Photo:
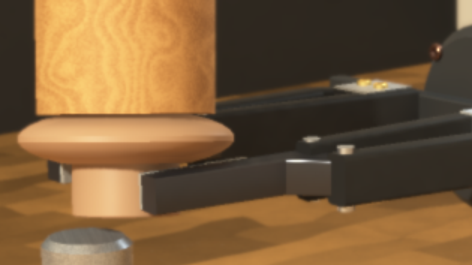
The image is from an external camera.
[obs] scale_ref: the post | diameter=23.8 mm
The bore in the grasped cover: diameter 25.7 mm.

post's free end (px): (86, 236)
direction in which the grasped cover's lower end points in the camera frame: [0.01, 0.99, 0.13]
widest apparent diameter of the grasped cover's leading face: 108 px
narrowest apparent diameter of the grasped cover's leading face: 5 px
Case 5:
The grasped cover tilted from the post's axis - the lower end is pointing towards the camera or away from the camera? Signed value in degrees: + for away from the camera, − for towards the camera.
-10
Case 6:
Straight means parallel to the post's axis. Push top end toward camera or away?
toward
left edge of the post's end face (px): (48, 237)
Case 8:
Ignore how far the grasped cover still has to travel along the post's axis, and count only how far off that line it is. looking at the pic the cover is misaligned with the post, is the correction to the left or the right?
to the left
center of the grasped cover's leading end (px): (126, 215)
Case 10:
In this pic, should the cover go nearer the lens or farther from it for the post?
Nearer
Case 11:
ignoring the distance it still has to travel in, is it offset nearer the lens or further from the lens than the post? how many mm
further from the lens, 5.3 mm
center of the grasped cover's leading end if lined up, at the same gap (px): (86, 220)
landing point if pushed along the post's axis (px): (126, 230)
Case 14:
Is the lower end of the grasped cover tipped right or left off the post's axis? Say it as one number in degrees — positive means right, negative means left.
-1
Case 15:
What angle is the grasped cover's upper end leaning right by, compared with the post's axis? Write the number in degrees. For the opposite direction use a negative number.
1
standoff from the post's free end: 4.1 mm
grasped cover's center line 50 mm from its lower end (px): (124, 20)
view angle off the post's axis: 77 degrees
